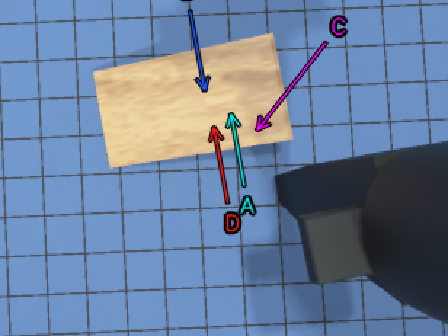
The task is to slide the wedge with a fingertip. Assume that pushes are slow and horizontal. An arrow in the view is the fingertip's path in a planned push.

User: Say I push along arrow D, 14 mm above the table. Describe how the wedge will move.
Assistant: It slides along with almost no turn.
